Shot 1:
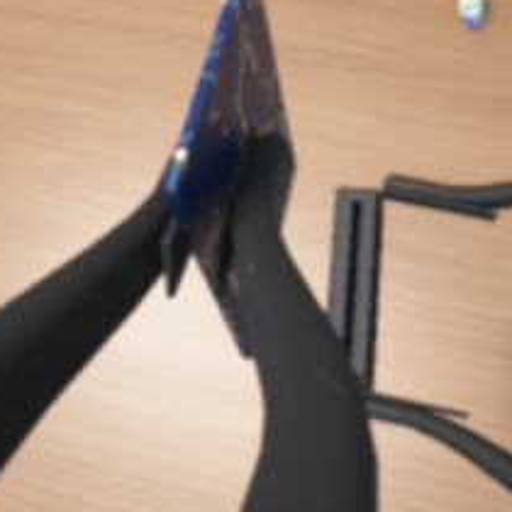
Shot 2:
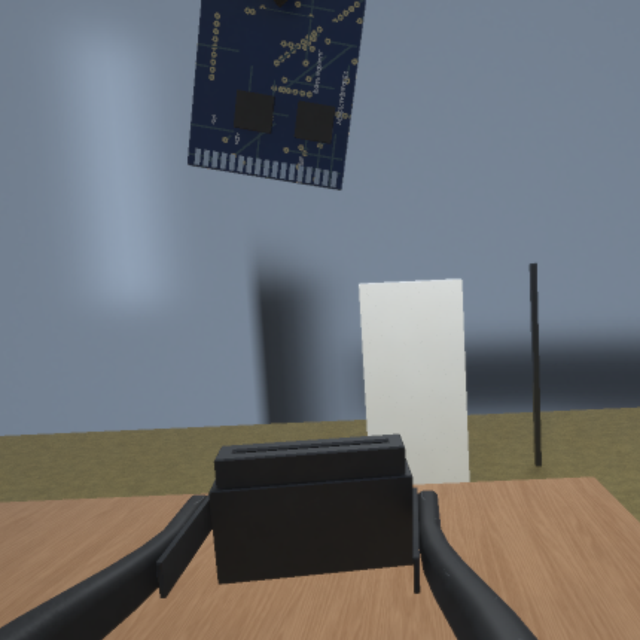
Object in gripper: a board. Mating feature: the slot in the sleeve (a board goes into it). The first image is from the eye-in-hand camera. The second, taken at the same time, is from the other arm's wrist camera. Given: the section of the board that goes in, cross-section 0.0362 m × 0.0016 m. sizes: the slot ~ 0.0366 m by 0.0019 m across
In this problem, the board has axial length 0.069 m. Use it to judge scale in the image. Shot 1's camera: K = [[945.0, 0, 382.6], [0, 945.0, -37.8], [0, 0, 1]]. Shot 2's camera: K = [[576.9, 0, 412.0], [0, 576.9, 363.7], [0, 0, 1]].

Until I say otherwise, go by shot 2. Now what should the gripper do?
Tilt the board's tail end 10° left, pivoting on its tip. Twist it 6° counterclockwise, as seen from its tail end. Shift the board 6.7 mm right and 12.4 mm closer to the camera. Then guide it straight in.

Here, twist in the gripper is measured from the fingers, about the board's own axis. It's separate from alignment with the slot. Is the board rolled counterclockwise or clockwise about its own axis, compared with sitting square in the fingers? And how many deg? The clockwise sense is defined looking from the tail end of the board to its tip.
clockwise, 9°
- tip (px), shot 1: (271, 258)
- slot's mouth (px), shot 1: (352, 276)
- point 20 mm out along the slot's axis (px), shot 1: (349, 262)
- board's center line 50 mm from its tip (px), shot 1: (232, 128)
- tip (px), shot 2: (265, 178)
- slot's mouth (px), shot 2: (312, 445)
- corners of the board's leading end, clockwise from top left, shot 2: (187, 164), (341, 190), (341, 190), (189, 165)
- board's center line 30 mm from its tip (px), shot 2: (280, 43)
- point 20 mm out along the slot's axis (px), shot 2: (307, 365)
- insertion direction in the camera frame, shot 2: [0.02, 0.98, 0.21]
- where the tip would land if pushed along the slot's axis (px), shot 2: (283, 432)
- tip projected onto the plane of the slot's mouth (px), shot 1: (301, 306)

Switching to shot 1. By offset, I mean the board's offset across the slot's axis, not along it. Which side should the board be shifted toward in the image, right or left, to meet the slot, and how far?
Right, 12.3 mm

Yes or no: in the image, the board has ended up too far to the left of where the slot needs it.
Yes
